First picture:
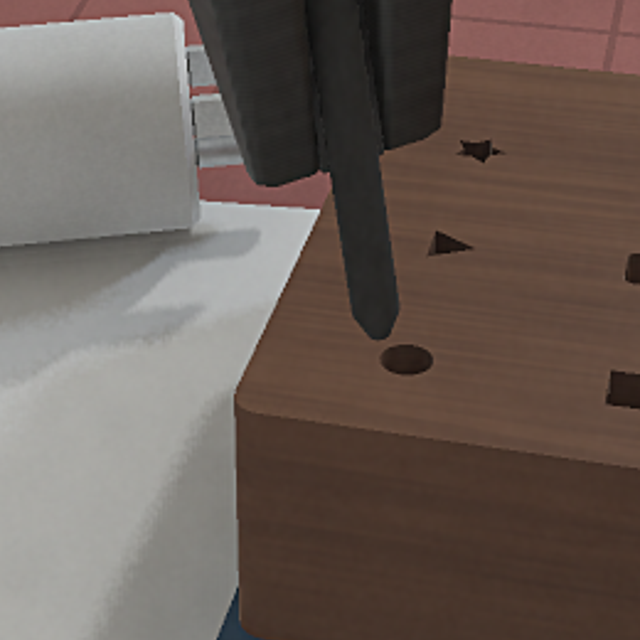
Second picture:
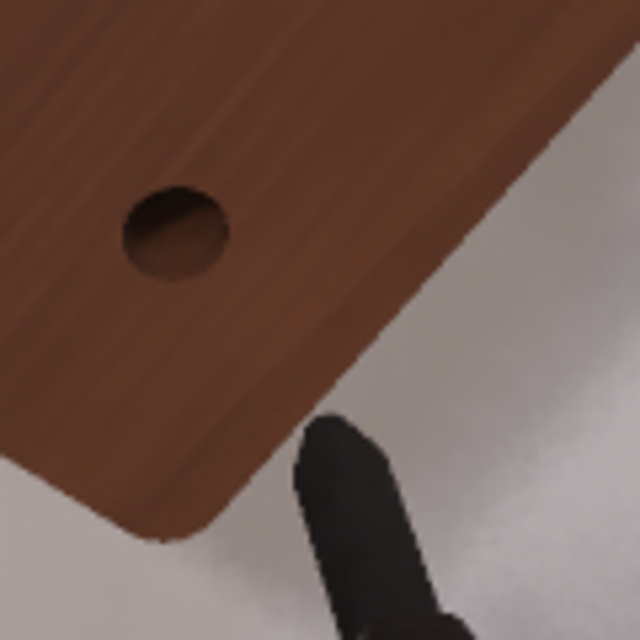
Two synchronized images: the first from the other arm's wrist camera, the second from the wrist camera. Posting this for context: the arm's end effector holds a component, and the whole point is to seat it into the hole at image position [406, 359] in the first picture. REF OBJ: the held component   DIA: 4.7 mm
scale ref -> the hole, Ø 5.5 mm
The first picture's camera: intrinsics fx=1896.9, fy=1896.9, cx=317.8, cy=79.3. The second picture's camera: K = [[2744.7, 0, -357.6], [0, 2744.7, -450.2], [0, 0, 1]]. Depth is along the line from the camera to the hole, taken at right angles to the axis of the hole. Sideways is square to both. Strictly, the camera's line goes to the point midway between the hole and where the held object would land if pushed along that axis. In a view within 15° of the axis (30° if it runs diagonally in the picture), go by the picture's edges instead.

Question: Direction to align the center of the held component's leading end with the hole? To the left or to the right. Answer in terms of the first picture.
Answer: right

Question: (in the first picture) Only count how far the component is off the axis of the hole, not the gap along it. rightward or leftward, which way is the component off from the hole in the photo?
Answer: leftward

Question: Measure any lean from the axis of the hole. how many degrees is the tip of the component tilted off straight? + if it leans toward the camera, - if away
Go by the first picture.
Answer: -4°

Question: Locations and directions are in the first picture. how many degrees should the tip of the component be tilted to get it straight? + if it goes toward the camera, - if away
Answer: +4°

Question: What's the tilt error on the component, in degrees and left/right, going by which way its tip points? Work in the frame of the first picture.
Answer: 8° right

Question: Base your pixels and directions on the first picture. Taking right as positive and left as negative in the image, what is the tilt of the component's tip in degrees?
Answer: 8°

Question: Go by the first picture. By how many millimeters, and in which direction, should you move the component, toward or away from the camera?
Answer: 8.0 mm away from the camera

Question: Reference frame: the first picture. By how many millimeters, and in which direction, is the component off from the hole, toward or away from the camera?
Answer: 8.0 mm toward the camera
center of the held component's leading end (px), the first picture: (379, 333)
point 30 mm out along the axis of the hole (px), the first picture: (412, 98)
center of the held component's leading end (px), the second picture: (327, 430)
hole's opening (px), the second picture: (175, 234)
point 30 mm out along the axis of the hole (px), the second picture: (315, 627)
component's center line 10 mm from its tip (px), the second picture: (378, 589)
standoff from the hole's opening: 8.5 mm
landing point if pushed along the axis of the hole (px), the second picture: (287, 332)
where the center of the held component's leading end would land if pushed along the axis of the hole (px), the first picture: (378, 405)

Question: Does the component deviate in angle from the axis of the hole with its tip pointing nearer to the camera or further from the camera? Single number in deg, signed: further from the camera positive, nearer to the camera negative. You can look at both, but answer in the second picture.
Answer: -8

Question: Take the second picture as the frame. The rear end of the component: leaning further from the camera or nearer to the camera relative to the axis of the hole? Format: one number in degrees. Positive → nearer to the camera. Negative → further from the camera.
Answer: -8
